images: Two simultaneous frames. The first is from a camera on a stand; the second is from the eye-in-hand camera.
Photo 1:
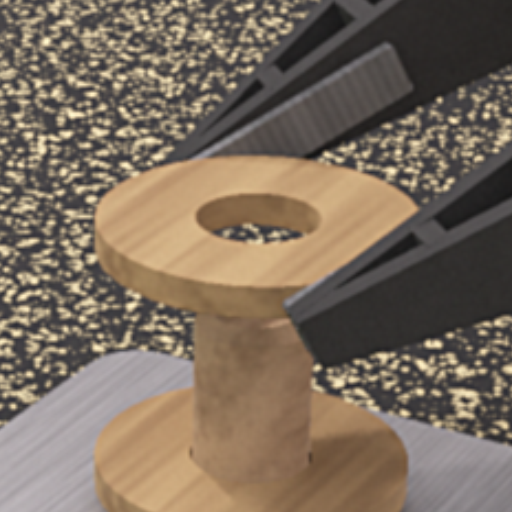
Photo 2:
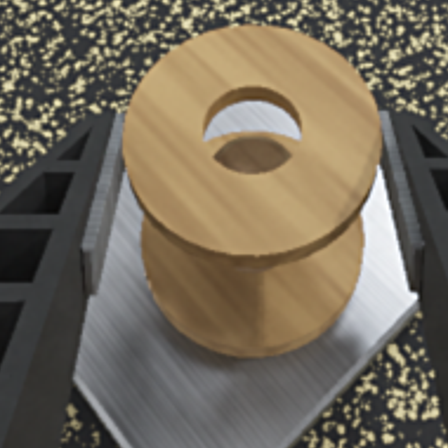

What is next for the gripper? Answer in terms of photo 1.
It's lined up and straight, so slide it straight on.
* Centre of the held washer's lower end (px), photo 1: (257, 249)
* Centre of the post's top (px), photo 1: (254, 308)
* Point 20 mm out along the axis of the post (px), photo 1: (259, 162)
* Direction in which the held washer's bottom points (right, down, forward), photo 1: [0.01, 0.90, 0.43]
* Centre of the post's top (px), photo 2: (252, 169)
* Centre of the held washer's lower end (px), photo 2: (252, 143)
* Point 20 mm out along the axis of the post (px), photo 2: (252, 101)
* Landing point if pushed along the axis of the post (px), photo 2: (252, 170)
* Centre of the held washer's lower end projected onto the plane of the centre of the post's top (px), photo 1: (255, 308)

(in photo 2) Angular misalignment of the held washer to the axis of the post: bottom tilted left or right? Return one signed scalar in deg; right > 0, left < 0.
0
